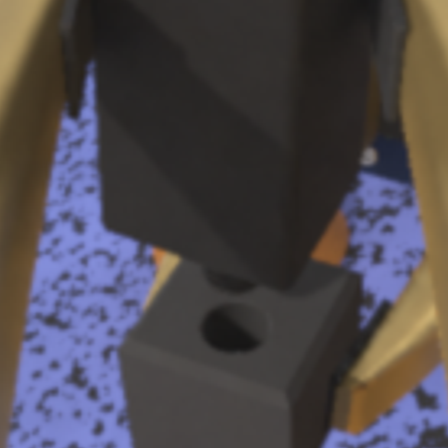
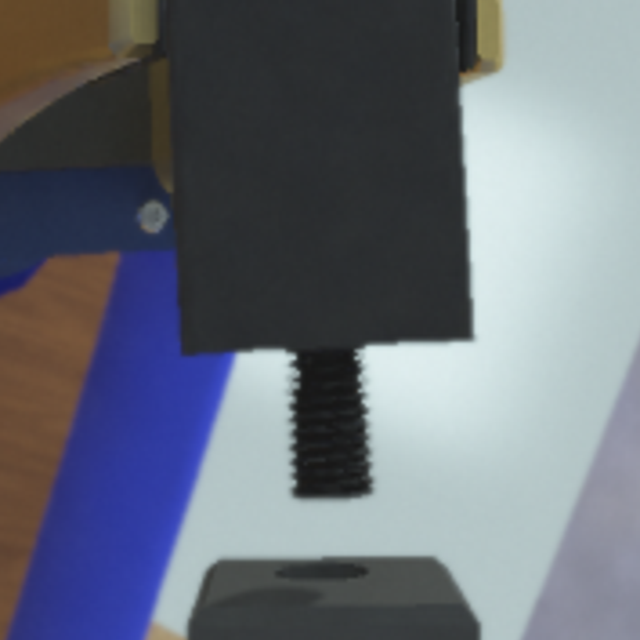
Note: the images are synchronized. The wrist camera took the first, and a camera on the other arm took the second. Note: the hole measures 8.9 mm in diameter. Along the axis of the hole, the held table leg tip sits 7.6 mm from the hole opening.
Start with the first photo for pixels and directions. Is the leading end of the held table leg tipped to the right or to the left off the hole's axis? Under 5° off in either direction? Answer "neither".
neither
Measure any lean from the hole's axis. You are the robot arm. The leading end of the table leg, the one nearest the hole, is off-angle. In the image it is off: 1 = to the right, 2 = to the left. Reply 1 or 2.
2
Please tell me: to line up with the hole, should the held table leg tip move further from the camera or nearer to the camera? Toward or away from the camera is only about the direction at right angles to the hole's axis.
Nearer
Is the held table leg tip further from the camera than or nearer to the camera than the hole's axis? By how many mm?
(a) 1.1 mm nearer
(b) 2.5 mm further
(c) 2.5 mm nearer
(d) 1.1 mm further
b
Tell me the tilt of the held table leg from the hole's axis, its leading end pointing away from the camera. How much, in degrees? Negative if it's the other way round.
0
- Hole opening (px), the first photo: [236, 326]
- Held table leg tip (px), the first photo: [233, 273]
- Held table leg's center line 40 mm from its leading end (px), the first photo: [238, 16]
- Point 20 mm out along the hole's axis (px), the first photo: [230, 217]
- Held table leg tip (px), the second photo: [332, 494]
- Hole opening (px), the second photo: [320, 571]
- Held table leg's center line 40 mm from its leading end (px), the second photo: [310, 59]
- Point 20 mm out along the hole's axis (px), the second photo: [319, 358]
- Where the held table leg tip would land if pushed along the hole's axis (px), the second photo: [333, 575]
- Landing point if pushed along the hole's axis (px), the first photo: [235, 312]
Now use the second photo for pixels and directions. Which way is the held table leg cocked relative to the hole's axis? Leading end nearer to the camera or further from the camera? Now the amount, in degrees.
Further, 1°
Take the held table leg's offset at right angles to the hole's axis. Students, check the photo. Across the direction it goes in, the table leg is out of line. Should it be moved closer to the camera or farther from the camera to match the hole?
Farther
